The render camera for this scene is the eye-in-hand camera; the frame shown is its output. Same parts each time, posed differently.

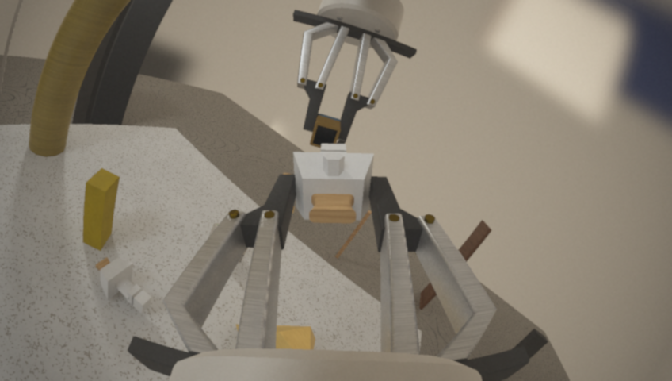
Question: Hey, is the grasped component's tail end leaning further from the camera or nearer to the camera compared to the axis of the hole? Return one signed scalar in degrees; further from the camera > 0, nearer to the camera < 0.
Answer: -3
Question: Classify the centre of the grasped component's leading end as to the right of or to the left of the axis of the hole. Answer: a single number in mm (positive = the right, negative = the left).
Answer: 7.0
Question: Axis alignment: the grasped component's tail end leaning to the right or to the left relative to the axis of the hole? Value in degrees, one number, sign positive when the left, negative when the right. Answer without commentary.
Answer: 0
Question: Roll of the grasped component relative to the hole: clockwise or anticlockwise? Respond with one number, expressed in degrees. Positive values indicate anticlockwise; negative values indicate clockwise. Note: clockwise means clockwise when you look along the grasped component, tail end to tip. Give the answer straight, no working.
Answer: 16
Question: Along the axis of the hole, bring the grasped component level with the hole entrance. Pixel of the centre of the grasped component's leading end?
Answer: [333, 137]
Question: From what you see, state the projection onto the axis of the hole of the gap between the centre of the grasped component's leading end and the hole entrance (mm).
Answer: 33.5

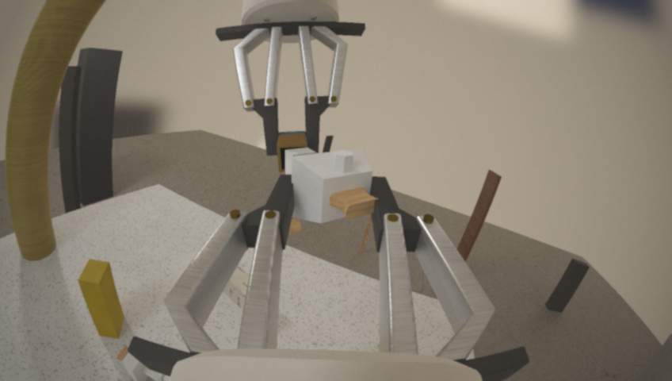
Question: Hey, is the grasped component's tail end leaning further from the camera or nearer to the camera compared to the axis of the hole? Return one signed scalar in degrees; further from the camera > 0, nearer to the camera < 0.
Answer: -5
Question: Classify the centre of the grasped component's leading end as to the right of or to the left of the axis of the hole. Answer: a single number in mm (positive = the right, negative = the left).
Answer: 2.0
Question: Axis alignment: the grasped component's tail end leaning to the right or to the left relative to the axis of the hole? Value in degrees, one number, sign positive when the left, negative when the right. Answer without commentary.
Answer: -24
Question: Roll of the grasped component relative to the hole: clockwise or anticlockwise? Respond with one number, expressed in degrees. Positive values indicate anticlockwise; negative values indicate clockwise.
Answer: -5
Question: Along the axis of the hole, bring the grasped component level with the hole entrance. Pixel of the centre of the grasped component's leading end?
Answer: [295, 157]
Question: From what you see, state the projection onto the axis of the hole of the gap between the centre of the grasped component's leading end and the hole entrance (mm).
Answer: 3.9

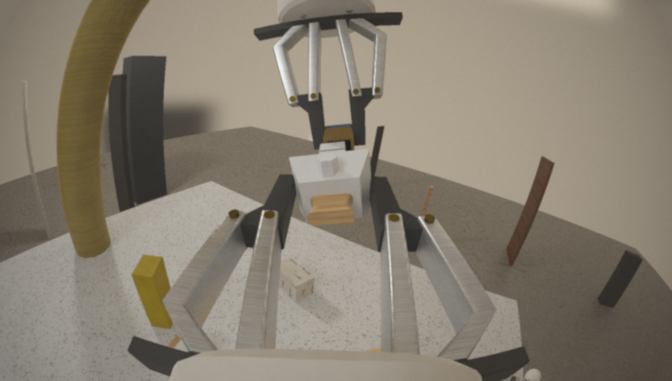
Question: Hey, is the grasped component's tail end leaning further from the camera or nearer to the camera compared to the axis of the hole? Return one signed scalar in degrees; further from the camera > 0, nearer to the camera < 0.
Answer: -3
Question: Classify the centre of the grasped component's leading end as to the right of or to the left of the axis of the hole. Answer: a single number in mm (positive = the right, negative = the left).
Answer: -3.8
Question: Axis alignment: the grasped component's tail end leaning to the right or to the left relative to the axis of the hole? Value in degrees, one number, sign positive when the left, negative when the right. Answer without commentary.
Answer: 0
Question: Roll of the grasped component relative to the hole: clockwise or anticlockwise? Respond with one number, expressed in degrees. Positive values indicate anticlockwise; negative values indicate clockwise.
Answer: 0
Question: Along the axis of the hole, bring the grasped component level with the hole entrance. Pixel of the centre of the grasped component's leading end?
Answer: [333, 152]
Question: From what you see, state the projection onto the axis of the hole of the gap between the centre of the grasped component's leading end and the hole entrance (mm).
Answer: 1.8

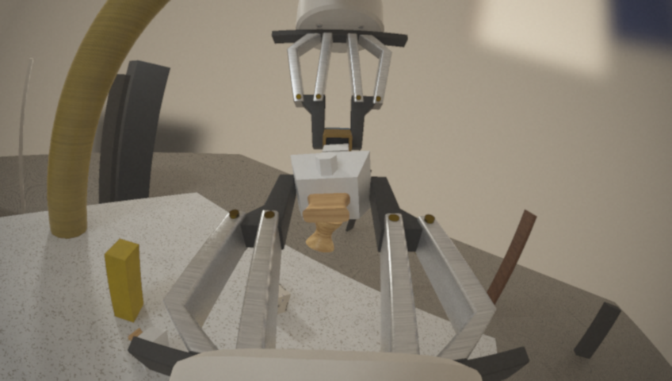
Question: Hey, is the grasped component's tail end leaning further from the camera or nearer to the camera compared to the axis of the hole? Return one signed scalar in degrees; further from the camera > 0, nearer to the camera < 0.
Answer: 4
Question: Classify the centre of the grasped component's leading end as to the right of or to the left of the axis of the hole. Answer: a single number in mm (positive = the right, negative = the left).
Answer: 0.0
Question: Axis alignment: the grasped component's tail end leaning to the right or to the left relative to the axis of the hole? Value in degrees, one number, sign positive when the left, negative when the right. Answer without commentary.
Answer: 4
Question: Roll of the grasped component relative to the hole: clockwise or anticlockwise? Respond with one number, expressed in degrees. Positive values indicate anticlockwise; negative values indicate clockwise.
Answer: 6
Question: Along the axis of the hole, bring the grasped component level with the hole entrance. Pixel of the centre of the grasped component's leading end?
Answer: [337, 151]
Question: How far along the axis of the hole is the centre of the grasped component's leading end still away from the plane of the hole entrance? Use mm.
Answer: Unclear when looking along the axis: probably 6 to 26 mm. A side view would help.

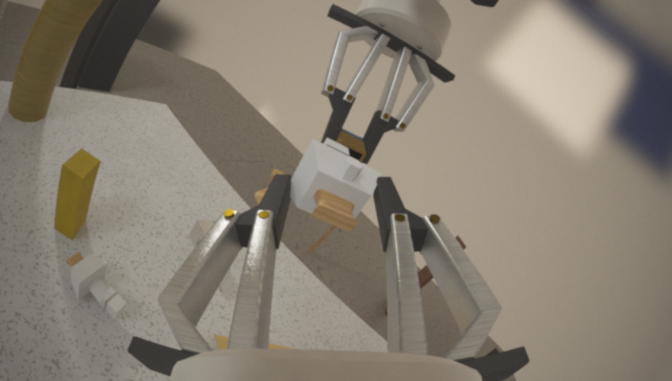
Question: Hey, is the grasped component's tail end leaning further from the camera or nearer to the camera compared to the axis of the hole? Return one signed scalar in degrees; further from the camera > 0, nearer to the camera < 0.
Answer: -1
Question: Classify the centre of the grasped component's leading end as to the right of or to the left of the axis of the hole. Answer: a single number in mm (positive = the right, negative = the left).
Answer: -10.2
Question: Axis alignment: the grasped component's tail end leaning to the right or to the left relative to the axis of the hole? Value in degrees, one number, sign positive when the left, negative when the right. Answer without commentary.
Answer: -2
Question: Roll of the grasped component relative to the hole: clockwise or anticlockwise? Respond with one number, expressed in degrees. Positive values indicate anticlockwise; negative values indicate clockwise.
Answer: -2
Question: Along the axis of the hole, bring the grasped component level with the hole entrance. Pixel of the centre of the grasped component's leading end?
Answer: [331, 150]
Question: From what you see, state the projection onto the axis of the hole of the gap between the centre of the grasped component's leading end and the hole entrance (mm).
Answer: 3.2

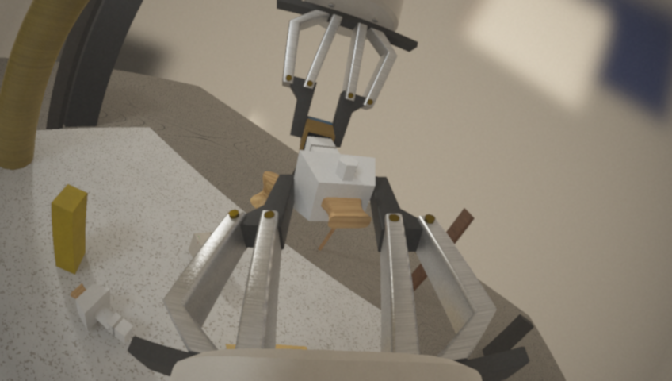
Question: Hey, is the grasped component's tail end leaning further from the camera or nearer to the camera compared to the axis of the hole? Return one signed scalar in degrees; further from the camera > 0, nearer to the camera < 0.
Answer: 3
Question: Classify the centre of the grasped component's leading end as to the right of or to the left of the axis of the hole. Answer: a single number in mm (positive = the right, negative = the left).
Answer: 0.0
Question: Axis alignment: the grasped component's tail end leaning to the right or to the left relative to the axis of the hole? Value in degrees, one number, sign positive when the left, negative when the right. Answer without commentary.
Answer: -11
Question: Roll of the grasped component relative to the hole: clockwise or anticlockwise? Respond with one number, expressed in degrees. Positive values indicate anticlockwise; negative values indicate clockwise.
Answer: 4
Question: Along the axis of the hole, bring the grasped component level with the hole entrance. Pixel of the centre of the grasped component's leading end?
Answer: [316, 145]
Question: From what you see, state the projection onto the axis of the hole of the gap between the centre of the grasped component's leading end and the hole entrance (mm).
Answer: 4.3

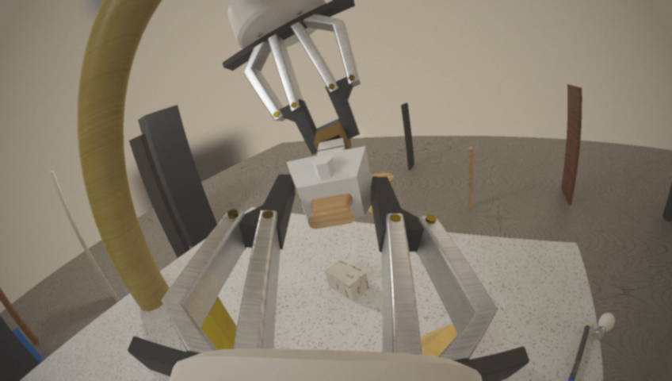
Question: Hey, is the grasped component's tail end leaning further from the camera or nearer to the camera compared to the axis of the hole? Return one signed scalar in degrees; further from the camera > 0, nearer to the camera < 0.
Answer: -1
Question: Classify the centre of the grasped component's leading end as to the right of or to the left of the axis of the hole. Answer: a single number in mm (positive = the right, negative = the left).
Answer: 0.1
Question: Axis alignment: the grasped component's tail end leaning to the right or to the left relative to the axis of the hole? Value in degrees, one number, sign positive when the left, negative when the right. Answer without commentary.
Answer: 1
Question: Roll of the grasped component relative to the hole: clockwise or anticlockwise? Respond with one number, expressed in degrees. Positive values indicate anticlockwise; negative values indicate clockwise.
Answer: -13
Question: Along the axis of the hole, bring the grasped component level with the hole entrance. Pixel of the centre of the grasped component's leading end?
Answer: [333, 149]
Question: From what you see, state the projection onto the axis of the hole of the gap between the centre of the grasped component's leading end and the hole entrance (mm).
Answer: 2.0

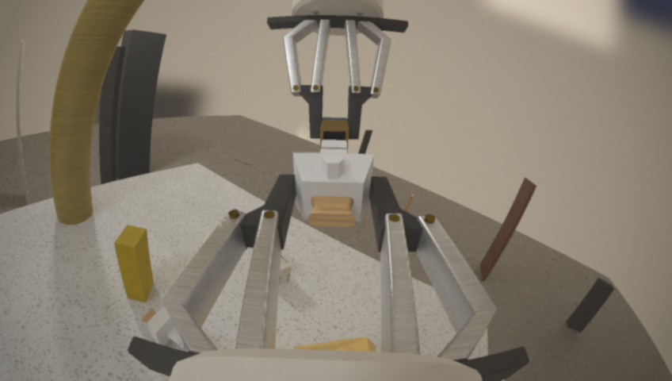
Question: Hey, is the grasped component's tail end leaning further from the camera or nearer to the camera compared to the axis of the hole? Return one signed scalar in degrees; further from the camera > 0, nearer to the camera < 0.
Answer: 0
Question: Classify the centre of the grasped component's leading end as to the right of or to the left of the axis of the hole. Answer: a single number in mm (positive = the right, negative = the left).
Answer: 0.0
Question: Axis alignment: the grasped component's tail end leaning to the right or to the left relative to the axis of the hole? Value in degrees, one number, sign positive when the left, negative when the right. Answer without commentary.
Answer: 0
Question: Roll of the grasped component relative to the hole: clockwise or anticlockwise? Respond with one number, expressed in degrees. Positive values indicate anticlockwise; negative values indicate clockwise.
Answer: 0
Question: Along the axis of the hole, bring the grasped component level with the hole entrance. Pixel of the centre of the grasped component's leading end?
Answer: [334, 141]
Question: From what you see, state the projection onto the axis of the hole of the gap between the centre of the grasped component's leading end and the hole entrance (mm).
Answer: 15.5
